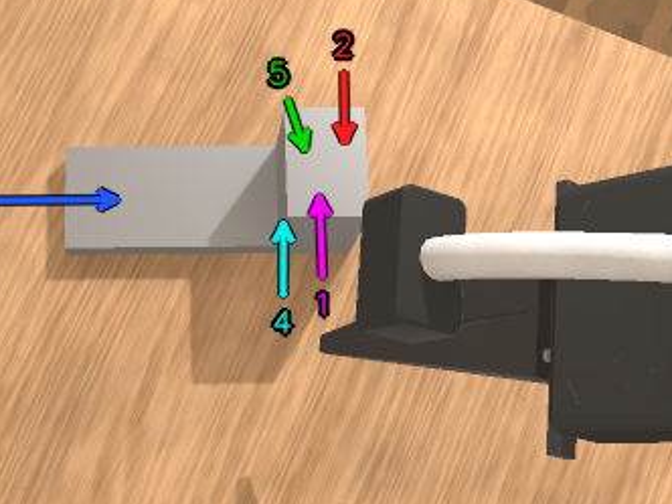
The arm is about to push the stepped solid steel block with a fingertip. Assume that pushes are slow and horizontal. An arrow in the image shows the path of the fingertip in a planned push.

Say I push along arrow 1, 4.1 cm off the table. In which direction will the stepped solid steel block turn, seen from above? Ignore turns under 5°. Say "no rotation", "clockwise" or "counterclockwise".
counterclockwise
